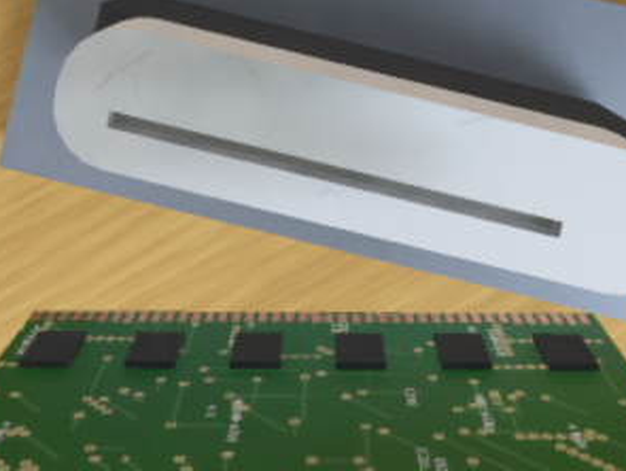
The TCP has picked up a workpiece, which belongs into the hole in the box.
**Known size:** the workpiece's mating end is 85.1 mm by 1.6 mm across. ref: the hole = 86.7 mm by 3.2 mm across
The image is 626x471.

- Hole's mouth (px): (334, 174)
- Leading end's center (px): (312, 316)
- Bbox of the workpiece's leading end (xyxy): [48, 310, 579, 323]
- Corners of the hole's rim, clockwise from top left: (112, 111), (560, 221), (556, 237), (108, 127)
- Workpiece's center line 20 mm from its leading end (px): (311, 377)
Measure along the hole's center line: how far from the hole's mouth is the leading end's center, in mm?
Can't tell exactly when looking along the axis: roughly 28 to 47 mm. A look from the side would settle it.
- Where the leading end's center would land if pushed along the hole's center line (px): (313, 248)
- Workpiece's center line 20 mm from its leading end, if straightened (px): (312, 377)
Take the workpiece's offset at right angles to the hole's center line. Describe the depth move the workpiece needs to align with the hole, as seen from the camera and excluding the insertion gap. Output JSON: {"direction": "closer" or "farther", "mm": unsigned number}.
{"direction": "closer", "mm": 13.7}
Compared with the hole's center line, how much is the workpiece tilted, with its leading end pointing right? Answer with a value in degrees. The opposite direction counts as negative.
0
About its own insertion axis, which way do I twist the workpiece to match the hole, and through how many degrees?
Clockwise, through 14 degrees.
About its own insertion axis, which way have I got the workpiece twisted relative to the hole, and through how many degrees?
Counterclockwise, through 14 degrees.
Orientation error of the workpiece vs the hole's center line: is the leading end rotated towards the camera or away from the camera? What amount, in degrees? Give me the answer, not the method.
0 degrees
